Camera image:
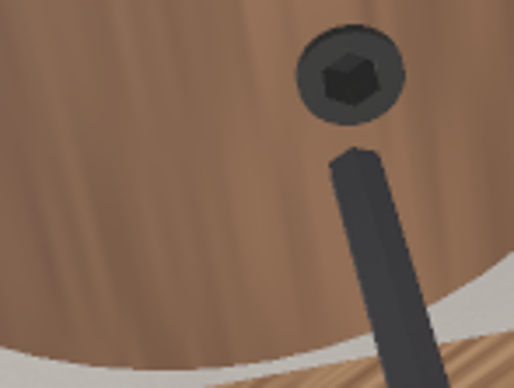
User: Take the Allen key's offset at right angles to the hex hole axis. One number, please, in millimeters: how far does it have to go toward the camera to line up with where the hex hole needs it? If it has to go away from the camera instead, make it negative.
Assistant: +4.3 mm
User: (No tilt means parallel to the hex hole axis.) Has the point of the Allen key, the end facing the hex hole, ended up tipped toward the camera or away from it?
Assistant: Toward the camera
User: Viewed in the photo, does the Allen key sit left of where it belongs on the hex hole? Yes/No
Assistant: Yes
